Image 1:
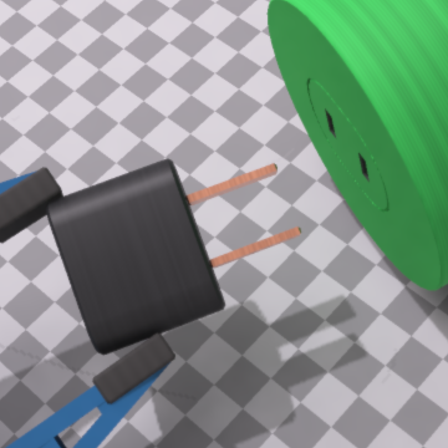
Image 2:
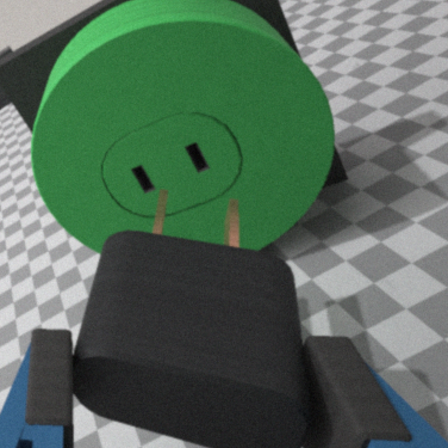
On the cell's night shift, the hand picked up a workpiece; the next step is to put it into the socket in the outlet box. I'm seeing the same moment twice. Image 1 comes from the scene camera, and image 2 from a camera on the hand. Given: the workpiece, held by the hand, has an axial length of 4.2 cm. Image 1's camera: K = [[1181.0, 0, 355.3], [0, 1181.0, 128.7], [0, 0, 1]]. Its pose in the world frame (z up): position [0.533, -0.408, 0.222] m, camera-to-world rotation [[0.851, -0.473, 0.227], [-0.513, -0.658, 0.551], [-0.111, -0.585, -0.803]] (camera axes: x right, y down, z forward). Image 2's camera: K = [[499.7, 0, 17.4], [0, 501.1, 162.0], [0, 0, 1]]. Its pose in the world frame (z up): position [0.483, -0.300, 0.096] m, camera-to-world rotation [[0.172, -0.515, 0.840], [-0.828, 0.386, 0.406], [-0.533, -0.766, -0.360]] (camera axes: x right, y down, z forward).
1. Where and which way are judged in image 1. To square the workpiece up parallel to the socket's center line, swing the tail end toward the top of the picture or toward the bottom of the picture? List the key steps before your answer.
Leading end at (288, 199)
30 mm back along its center line: (137, 255)
If it were straight, that would be at (147, 278)
The difference has a component of 24.8 px toward the top of the picture
At about 5.4 px/mm, that's 24.8 / 5.4 = 4.6 mm
Its tail end leans asin(4.6 / 30) = 9° that way, so its leading end points toward the bottom of the picture
Answer: down
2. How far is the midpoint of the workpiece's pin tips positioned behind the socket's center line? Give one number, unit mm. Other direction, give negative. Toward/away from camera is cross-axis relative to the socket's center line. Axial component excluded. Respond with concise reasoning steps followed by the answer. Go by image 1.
Image 1: leading end at (288, 199), socket at (346, 145)
Image 2: leading end at (196, 205), socket at (169, 168)
Let g be the gap along the axis, d the offset away from image 1's camera, and s the offset downward in image 1
s ≈ 3.6 mm
In image 1 it looks 14.7 mm out along the axis: 0.98 g + 0.21 d = 14.7
In image 2 it looks 7.8 mm out along the axis: 0.53 g + 0.81 d + 0.25 s = 7.8
Solving: g = 15.3 mm, d = -1.5 mm
Answer: -1.5
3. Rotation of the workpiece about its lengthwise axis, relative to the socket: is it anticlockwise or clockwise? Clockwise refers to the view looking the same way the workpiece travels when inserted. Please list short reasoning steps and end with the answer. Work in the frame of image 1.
Across its leading end, its midline runs from (275, 164) to (301, 234)
Matched to the socket, that would run from (276, 171) to (300, 228)
So it's rolled about 29° clockwise
Answer: clockwise
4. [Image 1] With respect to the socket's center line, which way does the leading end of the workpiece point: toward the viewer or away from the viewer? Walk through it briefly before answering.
If it were straight, the workpiece would be seen about 81° from end-on
It's seen about 87° from end-on
Its tail end leans 87 - 81 = 6° away from the viewer, so its leading end points toward the viewer
Answer: toward
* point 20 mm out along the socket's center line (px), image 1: (257, 195)
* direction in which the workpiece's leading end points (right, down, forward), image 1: [0.93, -0.34, 0.13]
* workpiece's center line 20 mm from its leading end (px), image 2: (190, 282)
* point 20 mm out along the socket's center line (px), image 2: (178, 224)
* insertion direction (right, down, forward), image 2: [0.17, -0.51, 0.84]
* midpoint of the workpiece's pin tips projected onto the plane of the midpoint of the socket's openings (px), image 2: (187, 164)
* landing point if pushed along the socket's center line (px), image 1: (357, 160)
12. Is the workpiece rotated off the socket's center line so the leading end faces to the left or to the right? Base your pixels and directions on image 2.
right
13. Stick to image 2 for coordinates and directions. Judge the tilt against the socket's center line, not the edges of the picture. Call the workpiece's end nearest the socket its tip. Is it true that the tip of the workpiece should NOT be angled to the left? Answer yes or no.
no
